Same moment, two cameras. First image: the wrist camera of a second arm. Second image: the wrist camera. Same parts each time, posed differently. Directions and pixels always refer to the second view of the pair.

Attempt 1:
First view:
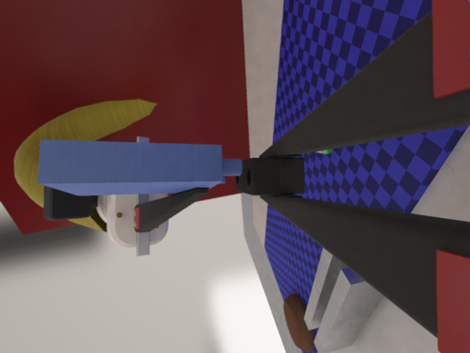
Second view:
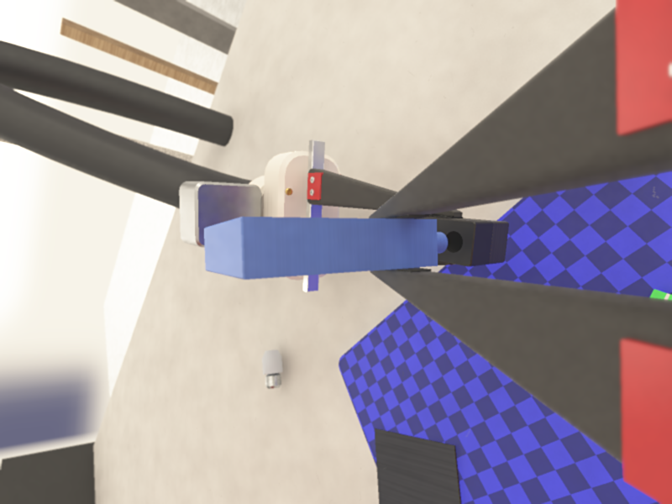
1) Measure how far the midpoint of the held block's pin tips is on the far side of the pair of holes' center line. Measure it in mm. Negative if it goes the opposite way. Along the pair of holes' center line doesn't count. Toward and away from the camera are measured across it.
0
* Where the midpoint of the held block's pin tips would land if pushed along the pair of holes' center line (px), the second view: x=422, y=242

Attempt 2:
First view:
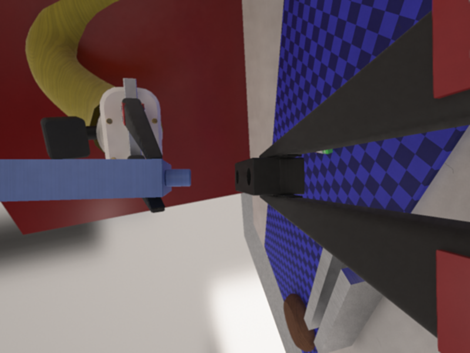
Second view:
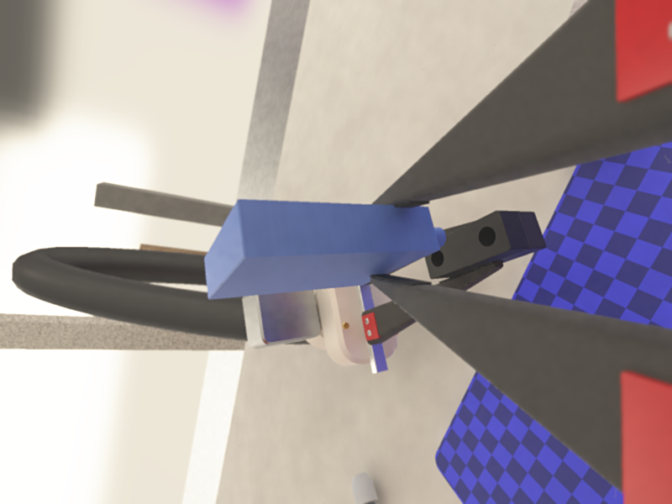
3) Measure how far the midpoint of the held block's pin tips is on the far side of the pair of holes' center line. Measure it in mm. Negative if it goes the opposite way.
0
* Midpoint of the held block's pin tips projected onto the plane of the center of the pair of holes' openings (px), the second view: x=460, y=248

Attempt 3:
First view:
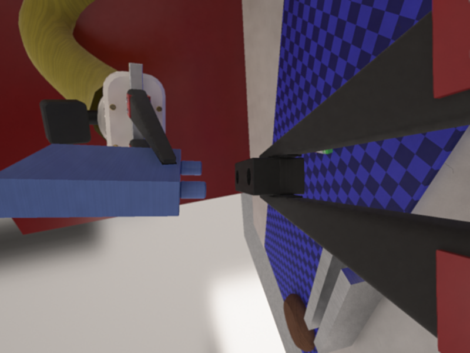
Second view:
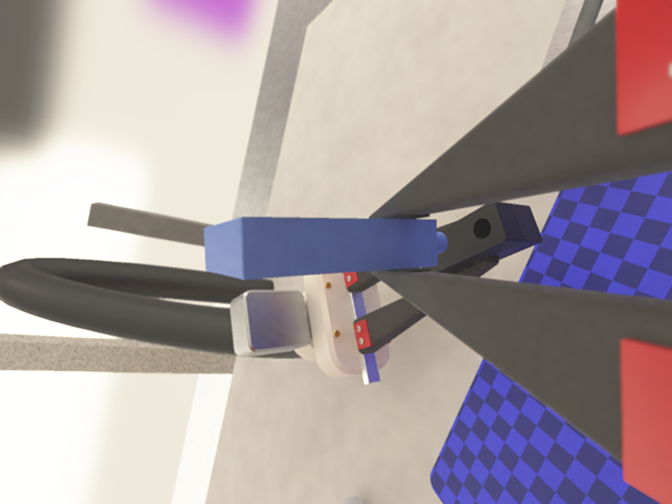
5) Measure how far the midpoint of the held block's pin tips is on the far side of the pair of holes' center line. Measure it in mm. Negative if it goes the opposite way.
3
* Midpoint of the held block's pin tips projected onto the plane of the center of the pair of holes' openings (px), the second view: x=449, y=244

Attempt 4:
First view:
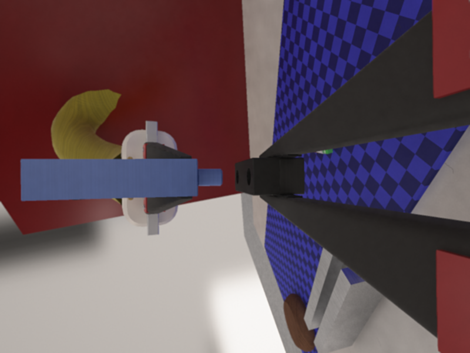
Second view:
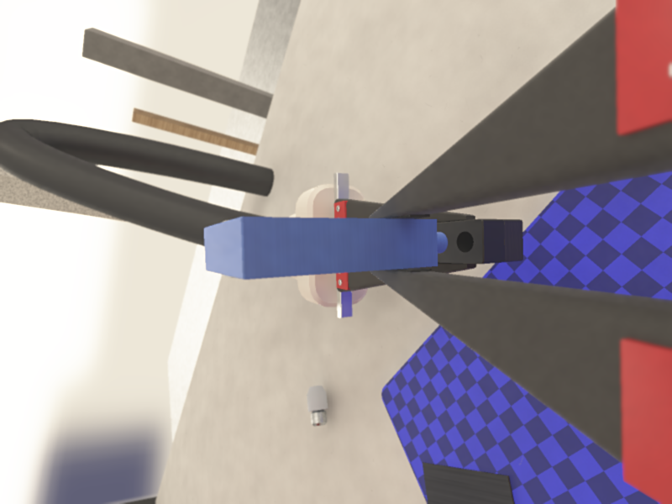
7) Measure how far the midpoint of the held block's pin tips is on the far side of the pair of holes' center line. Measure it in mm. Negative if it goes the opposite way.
0
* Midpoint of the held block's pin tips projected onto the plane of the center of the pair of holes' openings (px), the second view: x=437, y=242
